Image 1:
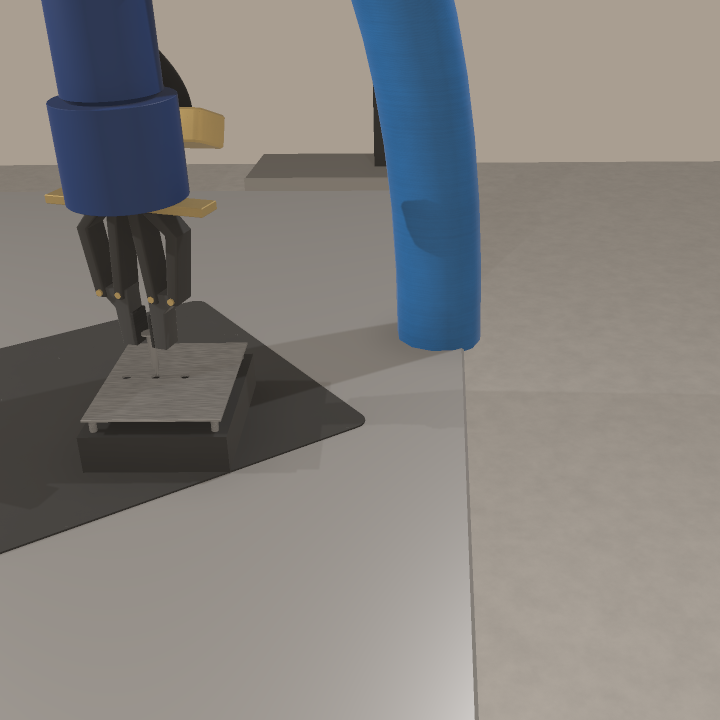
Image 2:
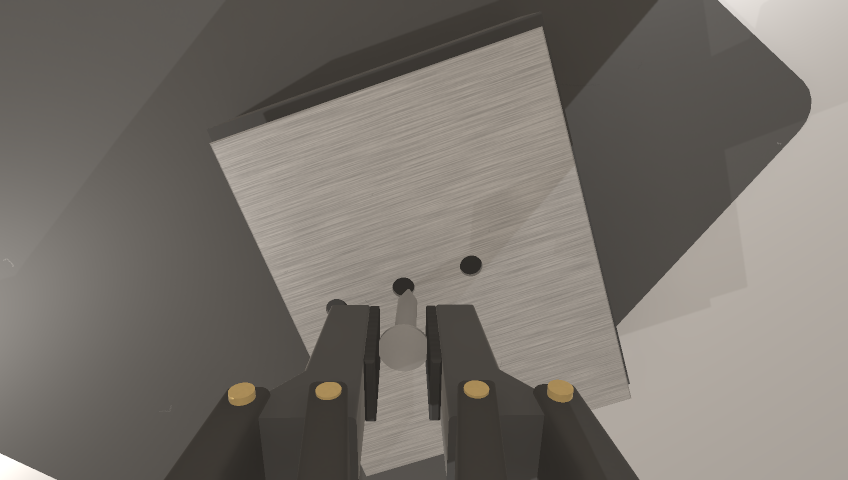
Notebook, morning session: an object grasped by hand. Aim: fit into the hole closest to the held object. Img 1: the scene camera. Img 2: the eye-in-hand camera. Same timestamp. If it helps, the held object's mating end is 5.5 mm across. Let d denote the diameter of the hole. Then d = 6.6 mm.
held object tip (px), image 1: [157, 375]
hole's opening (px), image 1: [155, 376]
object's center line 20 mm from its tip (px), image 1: [152, 349]
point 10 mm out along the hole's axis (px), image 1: [154, 363]
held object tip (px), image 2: [408, 290]
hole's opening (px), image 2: [403, 287]
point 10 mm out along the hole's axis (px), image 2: [403, 302]
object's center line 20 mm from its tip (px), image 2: [405, 322]
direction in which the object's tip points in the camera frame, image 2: [0.01, -0.33, 0.94]
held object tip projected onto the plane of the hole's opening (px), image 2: [408, 288]
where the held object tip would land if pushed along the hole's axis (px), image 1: [157, 376]

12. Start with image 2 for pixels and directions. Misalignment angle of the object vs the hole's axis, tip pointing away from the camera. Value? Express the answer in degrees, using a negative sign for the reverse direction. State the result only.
0.2

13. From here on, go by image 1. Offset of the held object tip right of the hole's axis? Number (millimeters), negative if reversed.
1.1

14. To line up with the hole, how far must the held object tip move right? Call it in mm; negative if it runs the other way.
-1.1

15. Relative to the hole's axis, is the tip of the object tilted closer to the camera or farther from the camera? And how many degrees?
1.5 degrees closer
